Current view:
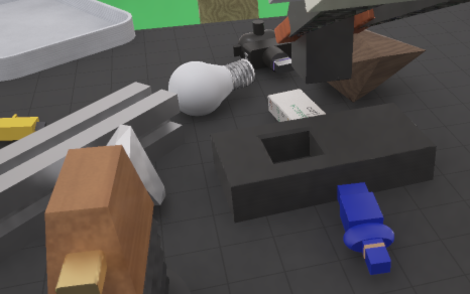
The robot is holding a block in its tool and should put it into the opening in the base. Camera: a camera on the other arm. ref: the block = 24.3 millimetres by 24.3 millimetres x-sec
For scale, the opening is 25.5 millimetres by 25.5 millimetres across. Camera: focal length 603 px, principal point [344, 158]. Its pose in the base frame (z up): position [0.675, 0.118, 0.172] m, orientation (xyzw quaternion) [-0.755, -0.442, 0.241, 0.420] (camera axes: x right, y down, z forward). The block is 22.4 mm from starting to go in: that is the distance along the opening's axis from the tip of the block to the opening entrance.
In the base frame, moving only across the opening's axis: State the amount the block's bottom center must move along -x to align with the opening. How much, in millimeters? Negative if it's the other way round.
-23.8
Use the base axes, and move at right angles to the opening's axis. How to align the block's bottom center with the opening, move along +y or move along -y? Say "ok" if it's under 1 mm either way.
-y
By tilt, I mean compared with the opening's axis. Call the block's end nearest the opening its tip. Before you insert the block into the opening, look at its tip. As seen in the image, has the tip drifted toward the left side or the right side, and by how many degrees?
The left side, 1.9 degrees
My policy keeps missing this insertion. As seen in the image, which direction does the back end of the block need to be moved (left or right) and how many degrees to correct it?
Left, 1.9 degrees
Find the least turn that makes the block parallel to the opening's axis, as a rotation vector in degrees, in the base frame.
[3, 1, 0]
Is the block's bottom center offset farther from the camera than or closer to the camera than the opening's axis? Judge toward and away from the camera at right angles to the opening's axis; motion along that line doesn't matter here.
Farther
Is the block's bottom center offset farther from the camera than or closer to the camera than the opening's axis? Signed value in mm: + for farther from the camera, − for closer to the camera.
33.8
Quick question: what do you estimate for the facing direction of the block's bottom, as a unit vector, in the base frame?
[0.02, -0.05, -1.00]
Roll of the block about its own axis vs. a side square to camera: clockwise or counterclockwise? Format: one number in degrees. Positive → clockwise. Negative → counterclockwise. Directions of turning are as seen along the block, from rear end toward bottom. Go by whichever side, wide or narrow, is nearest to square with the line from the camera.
-19.4
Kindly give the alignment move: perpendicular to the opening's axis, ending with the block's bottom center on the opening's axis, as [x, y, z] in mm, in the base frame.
[23.8, -28.6, 0.0]
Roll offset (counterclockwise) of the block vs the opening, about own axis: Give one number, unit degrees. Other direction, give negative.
0.0
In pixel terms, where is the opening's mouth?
[292, 144]
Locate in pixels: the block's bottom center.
[321, 72]
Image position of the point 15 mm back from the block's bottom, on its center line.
[321, 45]
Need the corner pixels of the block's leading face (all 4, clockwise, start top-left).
[291, 66], [335, 62], [351, 79], [305, 84]
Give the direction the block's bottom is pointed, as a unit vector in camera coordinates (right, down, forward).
[-0.04, 0.87, 0.50]
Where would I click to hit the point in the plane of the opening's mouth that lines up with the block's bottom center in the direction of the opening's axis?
[321, 111]
